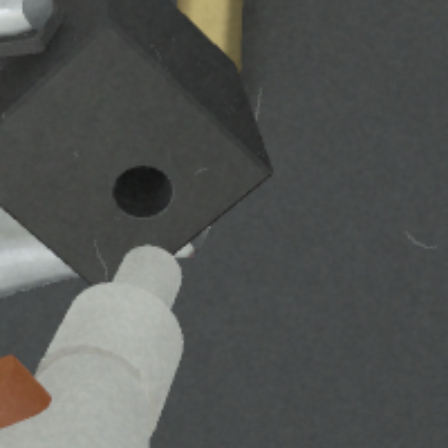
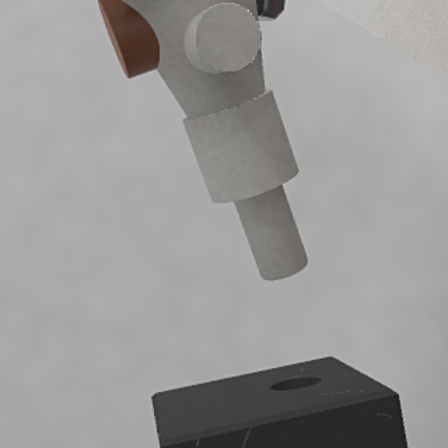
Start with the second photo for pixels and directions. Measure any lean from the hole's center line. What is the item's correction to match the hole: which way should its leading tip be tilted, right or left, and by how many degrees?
Left, 9 degrees

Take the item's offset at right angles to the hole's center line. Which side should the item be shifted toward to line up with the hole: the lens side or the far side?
the far side

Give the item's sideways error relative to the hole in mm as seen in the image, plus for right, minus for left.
+1.1 mm

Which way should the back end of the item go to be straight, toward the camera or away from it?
Away from the camera, by 15°.
